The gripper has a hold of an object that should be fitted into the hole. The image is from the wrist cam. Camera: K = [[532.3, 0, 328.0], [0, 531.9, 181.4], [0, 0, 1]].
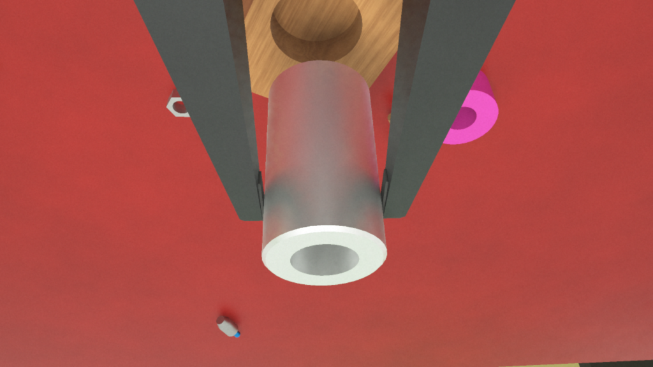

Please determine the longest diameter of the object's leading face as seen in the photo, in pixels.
101
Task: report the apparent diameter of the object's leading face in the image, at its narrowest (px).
71
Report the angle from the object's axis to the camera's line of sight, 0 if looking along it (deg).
46
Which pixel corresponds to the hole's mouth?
[316, 27]
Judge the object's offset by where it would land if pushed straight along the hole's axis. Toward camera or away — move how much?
1.3 mm away from the camera.
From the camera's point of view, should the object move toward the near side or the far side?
Toward the far side.
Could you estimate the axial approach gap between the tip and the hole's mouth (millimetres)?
45.4
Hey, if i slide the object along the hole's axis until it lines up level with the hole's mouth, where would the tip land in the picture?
[316, 24]
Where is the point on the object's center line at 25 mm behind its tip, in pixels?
[321, 155]
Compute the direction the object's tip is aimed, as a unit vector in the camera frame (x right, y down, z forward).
[-0.03, -0.82, 0.58]
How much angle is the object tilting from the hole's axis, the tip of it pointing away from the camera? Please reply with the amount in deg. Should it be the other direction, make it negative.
-5
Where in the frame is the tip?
[319, 98]
